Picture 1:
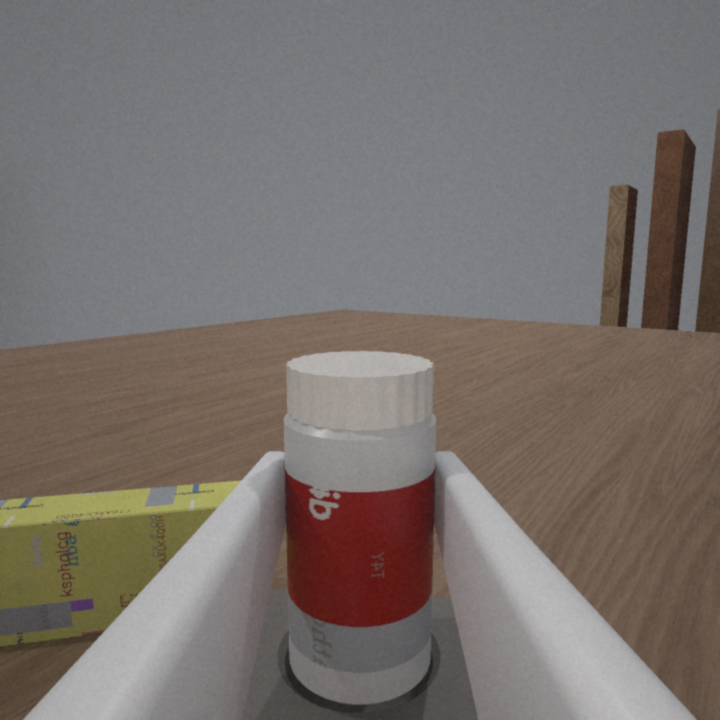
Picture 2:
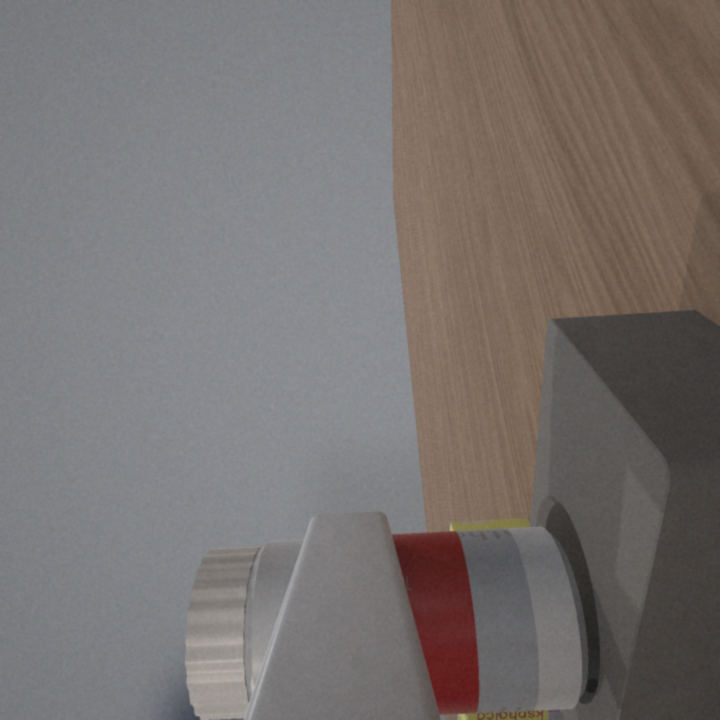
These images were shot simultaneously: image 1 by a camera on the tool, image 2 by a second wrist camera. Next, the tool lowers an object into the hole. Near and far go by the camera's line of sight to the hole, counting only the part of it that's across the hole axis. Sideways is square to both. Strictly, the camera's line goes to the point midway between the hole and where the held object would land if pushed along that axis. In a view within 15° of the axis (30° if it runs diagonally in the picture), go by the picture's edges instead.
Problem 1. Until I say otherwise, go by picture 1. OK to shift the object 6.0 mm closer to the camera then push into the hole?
Not yet. That move goes the wrong way. Shift the object 6.0 mm farther from the camera. Then guide it straight in.
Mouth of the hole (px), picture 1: x=358, y=649
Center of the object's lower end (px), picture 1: x=359, y=656
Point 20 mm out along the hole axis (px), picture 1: x=358, y=585
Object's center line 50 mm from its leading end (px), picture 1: x=359, y=484
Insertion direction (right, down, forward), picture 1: [0.00, 0.98, 0.17]
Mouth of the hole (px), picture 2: x=562, y=593
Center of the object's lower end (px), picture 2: x=560, y=611
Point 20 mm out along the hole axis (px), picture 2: x=479, y=597
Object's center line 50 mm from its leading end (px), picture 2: x=346, y=622
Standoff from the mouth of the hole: 2.4 mm
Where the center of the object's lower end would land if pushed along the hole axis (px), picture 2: x=570, y=611
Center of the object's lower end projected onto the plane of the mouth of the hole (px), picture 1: x=359, y=664
